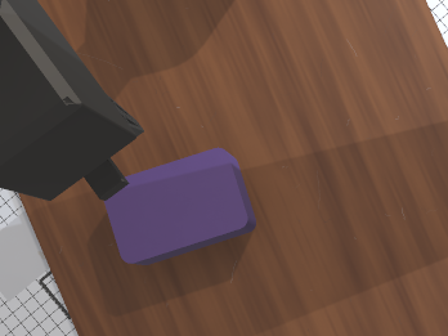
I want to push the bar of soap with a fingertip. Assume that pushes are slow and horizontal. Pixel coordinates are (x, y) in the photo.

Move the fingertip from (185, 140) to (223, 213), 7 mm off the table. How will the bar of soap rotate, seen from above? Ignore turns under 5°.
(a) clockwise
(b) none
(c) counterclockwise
a
